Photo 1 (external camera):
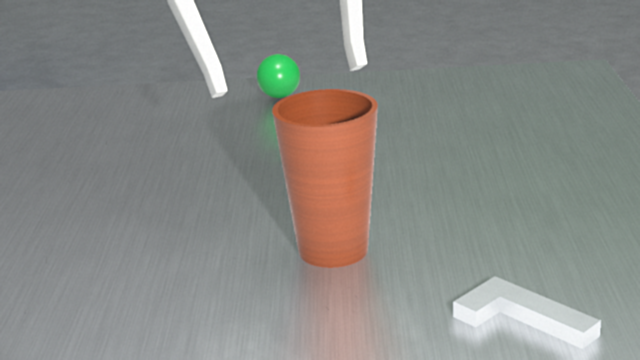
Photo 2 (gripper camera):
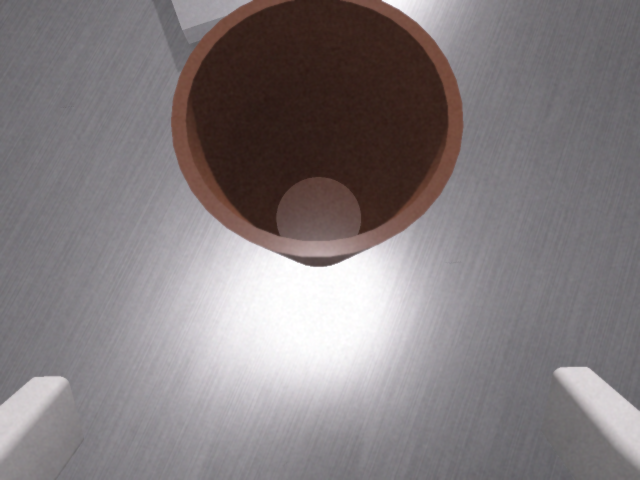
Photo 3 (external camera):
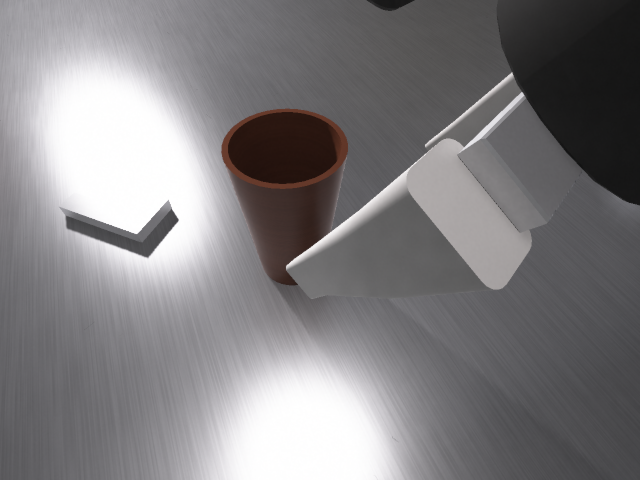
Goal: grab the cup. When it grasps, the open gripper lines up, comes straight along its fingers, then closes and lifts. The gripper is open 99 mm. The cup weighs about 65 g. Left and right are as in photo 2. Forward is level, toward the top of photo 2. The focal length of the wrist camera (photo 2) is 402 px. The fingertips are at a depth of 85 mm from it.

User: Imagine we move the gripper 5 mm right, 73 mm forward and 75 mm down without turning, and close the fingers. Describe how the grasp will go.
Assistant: It's held firmly, and lifts cleanly.

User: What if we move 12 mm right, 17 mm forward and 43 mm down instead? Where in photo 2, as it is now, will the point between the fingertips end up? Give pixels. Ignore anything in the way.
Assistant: [351, 321]

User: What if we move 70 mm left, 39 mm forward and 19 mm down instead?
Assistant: [59, 242]
